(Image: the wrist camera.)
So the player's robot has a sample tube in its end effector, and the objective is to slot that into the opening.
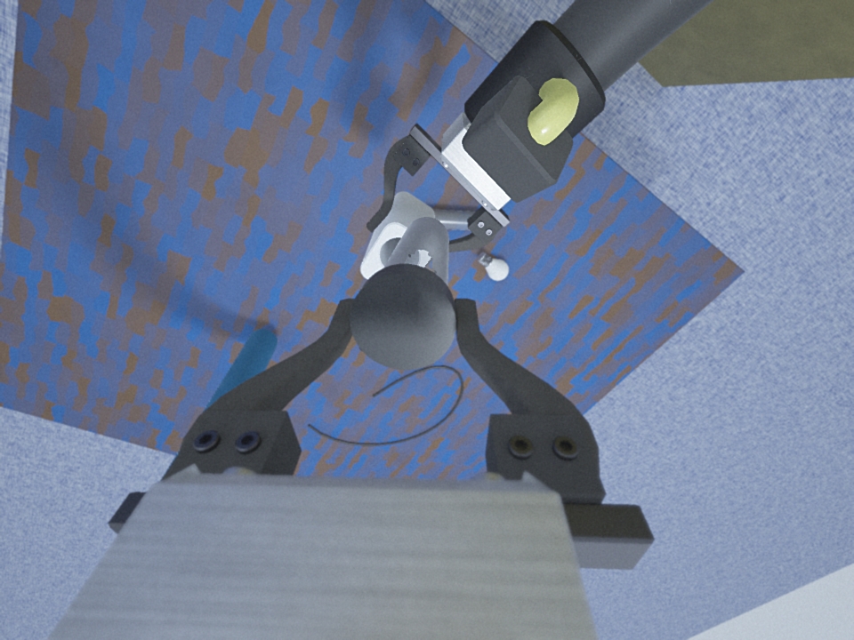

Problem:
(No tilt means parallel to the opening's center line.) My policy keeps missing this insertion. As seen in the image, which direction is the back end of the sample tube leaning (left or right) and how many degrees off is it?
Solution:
Left, 4 degrees

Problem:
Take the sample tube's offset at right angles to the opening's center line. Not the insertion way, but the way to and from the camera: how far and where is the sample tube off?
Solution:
25 mm too close to the camera

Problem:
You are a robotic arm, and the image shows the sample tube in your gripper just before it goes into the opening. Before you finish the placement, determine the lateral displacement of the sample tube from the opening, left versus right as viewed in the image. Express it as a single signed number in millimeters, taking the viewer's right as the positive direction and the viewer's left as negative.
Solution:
+15 mm

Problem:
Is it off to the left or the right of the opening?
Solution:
right

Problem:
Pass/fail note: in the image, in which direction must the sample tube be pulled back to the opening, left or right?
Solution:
Left

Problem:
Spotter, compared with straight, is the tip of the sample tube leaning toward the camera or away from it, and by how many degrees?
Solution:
Away from the camera, 11°
